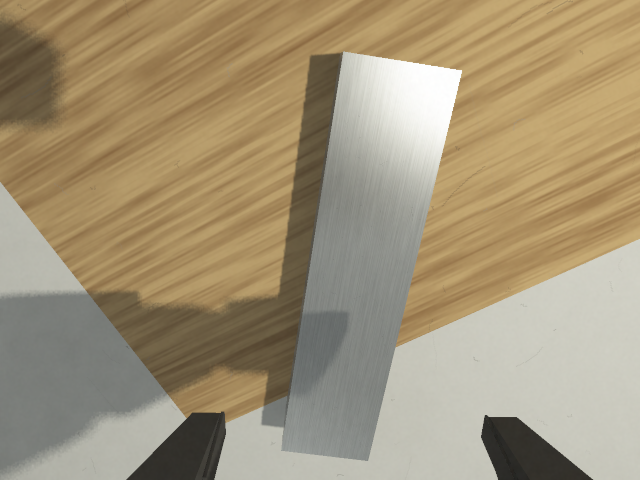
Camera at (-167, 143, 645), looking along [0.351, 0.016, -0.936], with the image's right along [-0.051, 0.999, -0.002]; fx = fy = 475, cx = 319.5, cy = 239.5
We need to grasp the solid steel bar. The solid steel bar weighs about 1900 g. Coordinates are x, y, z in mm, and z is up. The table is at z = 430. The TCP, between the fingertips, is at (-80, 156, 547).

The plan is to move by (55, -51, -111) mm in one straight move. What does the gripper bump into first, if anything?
The solid steel bar

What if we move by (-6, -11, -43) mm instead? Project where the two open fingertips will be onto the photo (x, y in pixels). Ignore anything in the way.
(217, 317) and (413, 320)
